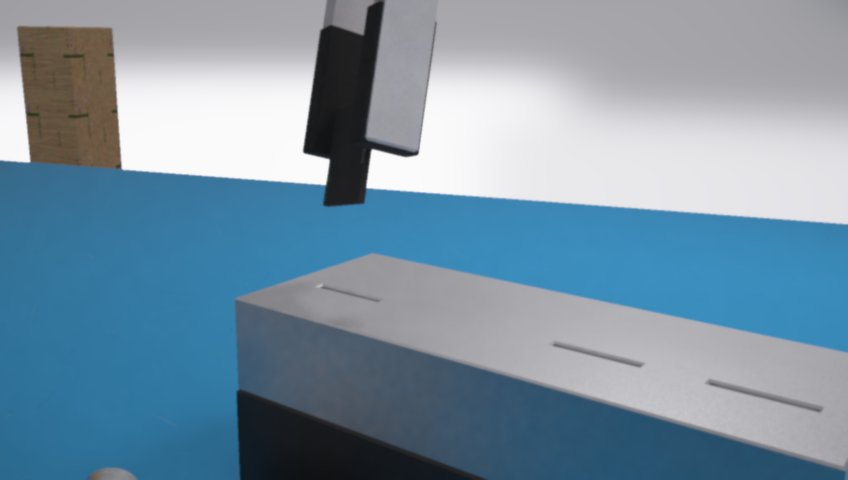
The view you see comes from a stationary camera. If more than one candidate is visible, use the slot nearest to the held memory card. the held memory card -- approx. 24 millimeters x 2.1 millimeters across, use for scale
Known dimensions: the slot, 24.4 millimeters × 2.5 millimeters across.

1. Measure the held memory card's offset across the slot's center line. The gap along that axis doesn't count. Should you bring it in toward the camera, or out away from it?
In toward the camera

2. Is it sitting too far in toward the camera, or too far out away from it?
Too far out away from it

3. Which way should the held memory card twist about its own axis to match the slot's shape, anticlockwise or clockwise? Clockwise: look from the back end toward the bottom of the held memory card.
Anticlockwise

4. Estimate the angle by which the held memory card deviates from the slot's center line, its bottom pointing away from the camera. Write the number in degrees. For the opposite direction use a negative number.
-18.7

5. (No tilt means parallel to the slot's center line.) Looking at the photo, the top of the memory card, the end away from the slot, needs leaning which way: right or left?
left

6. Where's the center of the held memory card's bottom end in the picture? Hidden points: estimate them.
[342, 205]

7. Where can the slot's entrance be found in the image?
[349, 292]

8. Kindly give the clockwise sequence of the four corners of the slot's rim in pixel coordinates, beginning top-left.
[317, 286], [322, 284], [382, 299], [377, 301]

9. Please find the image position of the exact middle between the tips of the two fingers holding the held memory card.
[358, 154]

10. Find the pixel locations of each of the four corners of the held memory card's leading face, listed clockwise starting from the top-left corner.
[322, 205], [358, 202], [364, 204], [328, 207]

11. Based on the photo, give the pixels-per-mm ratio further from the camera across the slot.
1.0

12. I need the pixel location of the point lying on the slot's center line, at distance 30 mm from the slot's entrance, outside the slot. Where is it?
[348, 198]

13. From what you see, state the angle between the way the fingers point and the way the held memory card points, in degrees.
0.0

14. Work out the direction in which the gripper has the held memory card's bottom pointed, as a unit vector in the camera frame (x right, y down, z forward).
[-0.13, 0.99, -0.10]

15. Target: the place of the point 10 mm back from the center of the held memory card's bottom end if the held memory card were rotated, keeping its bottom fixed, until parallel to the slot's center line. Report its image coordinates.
[342, 173]

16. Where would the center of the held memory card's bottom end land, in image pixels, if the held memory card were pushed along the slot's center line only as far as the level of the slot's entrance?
[343, 288]
